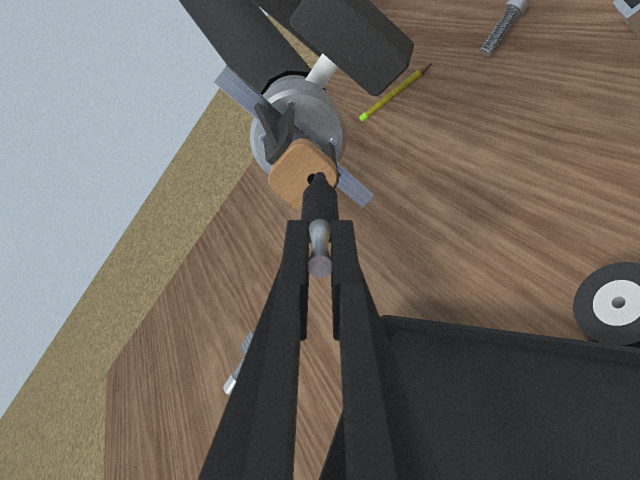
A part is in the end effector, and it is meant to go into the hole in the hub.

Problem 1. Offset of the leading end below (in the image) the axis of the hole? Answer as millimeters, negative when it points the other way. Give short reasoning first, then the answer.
Leading end at (320, 177), hole at (313, 179)
Gap along the axis ≈ 17.3 mm
Pushed straight in, it lands at (319, 168)
Its miss has a component of 11.3 px toward the top of the picture
Scale that way ≈ 2.15 px/mm
Offset = 11.3 / 2.15 = 5.3 mm
Final answer: -5.3
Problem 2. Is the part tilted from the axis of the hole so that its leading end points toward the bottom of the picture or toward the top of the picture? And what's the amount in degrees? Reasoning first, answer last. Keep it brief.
Leading end at (320, 177)
50 mm back along its center line: (320, 227)
If it were straight, that would be at (320, 212)
The difference has a component of 14.7 px toward the bottom of the picture
At about 2.87 px/mm, that's 14.7 / 2.87 = 5.1 mm
Its rear end leans asin(5.1 / 50) = 6° that way, so its leading end points toward the top of the picture
Final answer: 6 degrees up
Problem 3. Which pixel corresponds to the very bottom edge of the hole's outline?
(313, 185)
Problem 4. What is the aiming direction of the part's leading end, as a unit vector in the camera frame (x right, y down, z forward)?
[0.00, -0.45, 0.89]
